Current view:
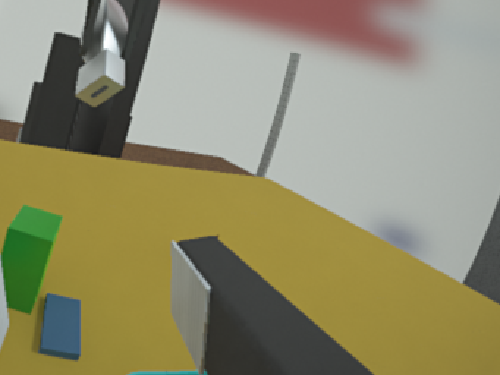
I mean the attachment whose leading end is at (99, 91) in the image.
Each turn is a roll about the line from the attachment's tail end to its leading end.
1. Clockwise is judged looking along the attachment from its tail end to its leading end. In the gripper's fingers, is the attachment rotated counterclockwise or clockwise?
Counterclockwise
